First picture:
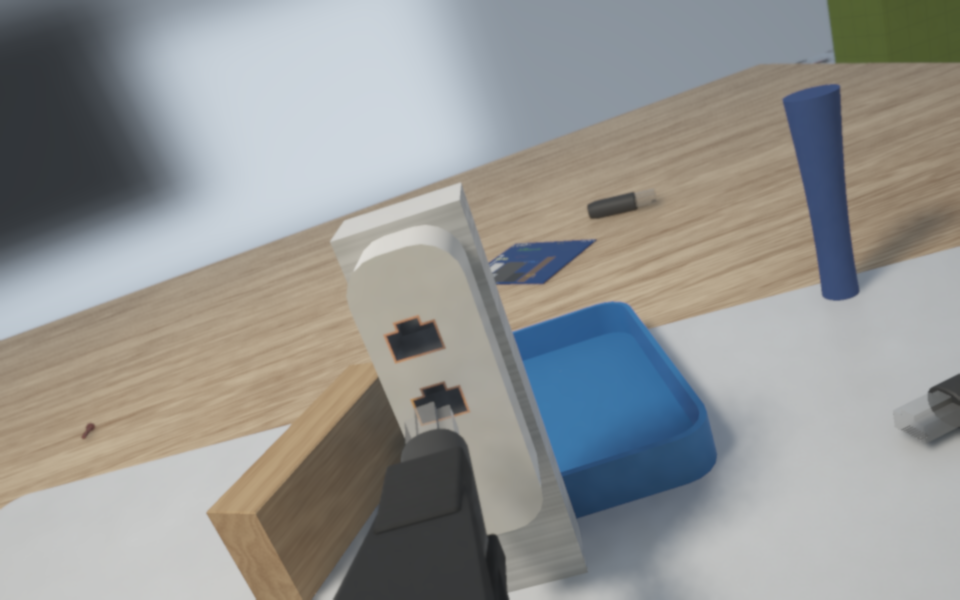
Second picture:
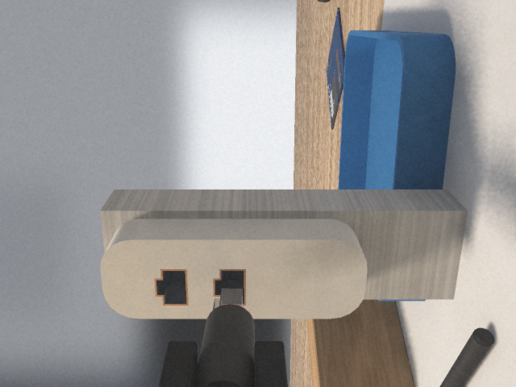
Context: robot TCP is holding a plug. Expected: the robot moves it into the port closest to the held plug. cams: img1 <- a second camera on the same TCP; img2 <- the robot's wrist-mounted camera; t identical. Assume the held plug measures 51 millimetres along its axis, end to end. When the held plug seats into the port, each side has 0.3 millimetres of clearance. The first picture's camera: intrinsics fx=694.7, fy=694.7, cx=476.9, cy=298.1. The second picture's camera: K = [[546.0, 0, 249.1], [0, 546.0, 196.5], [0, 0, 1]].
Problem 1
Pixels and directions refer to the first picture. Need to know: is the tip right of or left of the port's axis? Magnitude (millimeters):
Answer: 1.7 mm left
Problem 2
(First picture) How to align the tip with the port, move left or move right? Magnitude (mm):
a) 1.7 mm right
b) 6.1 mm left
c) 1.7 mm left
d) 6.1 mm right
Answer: a
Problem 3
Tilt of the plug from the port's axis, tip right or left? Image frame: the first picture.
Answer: Left
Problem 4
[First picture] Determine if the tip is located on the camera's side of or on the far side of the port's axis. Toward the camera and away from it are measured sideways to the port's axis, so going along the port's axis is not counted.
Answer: Far side
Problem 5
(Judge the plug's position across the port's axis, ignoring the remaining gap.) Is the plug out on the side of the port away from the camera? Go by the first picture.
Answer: Yes
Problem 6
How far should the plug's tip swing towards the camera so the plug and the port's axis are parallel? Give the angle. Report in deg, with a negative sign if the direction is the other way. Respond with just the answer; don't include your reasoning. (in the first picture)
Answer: 4
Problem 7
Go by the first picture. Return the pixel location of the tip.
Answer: (431, 423)
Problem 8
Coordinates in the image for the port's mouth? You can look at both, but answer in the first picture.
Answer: (440, 405)
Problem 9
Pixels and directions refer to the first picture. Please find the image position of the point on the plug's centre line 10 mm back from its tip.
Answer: (434, 444)
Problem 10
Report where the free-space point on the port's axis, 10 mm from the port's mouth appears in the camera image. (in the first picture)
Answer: (438, 426)
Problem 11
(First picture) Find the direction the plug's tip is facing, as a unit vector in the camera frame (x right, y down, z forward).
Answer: [-0.12, -0.32, 0.94]
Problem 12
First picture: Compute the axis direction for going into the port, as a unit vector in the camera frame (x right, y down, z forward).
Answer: [0.00, -0.37, 0.93]
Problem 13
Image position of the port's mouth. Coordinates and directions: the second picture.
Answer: (232, 287)
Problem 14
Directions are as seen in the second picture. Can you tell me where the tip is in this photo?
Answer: (232, 305)
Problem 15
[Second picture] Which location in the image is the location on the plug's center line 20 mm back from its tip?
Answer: (229, 336)
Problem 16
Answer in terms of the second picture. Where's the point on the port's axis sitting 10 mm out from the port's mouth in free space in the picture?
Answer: (231, 304)
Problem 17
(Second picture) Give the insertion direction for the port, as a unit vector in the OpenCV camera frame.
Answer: [0.00, -0.37, 0.93]
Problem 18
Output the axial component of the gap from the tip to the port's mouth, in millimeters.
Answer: 7.4
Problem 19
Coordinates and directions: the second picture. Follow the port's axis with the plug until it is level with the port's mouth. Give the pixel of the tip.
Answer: (233, 292)
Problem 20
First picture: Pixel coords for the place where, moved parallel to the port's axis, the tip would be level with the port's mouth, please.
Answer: (433, 407)
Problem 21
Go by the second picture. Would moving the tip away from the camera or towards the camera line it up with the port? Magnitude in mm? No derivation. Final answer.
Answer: 1.9 mm towards
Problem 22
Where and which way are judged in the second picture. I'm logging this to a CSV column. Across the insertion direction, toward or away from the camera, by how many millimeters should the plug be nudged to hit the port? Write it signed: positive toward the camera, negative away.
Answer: 1.9
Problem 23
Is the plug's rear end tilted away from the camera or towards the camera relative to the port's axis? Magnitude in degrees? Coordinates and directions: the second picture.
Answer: 8° towards
